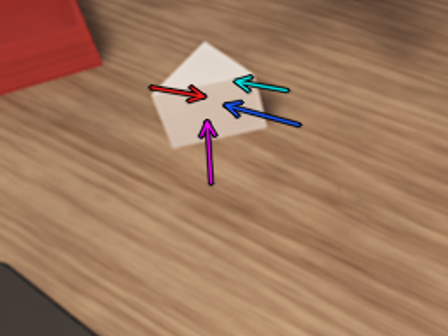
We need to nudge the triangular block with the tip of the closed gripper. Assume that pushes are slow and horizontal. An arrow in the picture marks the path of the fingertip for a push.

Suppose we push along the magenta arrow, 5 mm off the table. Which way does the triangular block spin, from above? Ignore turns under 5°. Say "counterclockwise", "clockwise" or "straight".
clockwise
